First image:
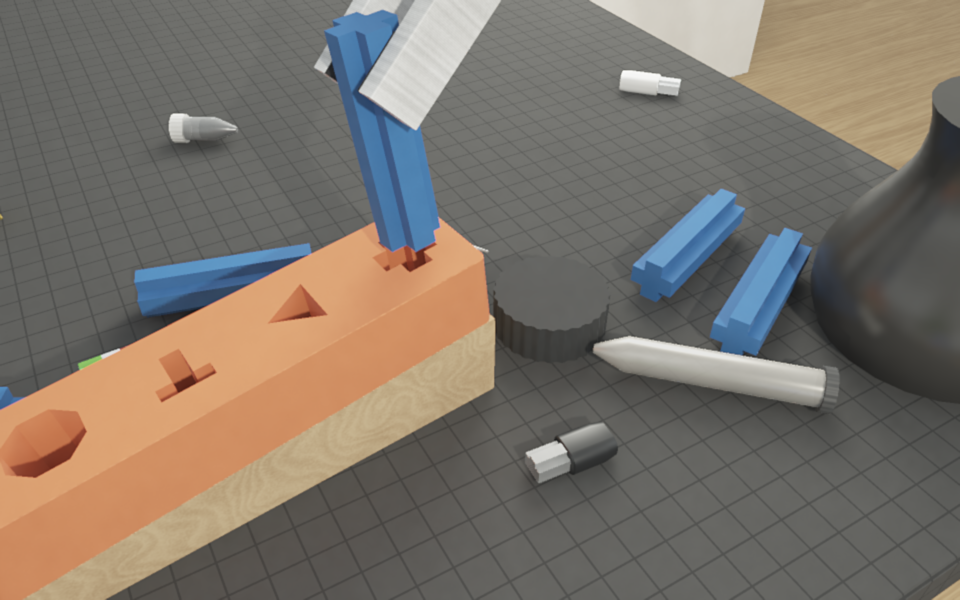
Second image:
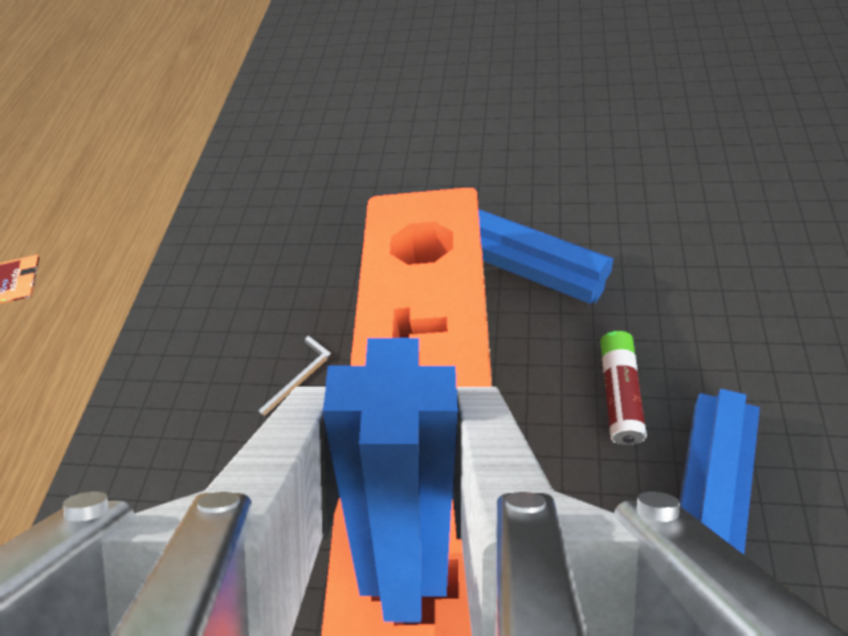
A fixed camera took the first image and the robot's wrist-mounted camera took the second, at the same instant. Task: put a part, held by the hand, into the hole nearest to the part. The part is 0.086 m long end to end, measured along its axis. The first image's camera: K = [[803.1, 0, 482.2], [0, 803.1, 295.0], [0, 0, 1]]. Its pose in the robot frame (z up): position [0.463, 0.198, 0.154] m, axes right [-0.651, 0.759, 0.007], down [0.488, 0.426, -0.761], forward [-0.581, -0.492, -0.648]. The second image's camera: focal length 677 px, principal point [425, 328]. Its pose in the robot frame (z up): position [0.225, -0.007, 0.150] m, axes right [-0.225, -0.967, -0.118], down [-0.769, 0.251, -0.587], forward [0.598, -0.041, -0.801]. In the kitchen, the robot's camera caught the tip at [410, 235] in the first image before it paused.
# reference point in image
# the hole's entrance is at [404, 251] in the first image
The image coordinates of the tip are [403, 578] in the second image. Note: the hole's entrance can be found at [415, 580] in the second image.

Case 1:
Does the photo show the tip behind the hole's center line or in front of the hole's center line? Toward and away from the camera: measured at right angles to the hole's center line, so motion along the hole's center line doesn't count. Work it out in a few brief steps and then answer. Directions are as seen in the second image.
The second image: tip at [403, 578], hole at [415, 580]
The first image: tip at [410, 235], hole at [404, 251]
Let g be the gap along the axis, d the offset away from the second image's camera, and s the offset to the right in the second image
s ≈ -2.9 mm
In the second image it looks 1.5 mm out along the axis: 0.4 g + 0.92 d + 0.02 s = 1.5
In the first image it looks 5.8 mm out along the axis: 0.77 g - 0.46 d + 0.45 s = 5.8
Solving: g = 8.1 mm, d = -1.8 mm
So: In front

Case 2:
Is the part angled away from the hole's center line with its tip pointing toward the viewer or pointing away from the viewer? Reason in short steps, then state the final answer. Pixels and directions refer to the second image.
Tip at [403, 578]
50 mm back along its center line: [397, 487]
If it were straight, that would be at [370, 484]
The difference has a component of 11.1 px toward the viewer
At about 4.05 px/mm, that's 11.1 / 4.05 = 2.7 mm
Its back end leans asin(2.7 / 50) = 3° that way, so its tip points away from the viewer
So: Away

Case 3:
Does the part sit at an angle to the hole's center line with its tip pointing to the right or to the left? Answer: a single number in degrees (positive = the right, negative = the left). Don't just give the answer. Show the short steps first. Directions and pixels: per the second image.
Tip at [403, 578]
50 mm back along its center line: [397, 487]
If it were straight, that would be at [370, 484]
The difference has a component of 24.8 px to the right
At about 4.68 px/mm, that's 24.8 / 4.68 = 5.3 mm
Its back end leans asin(5.3 / 50) = 6° that way, so its tip points to the left
So: -6
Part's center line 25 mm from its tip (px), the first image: [397, 180]
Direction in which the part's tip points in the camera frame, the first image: [0.14, 0.78, 0.61]
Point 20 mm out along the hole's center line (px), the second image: [405, 549]
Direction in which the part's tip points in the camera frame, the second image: [0.00, 0.66, 0.75]
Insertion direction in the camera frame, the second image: [0.12, 0.67, 0.73]
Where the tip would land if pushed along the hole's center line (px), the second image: [407, 589]
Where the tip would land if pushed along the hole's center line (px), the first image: [413, 250]
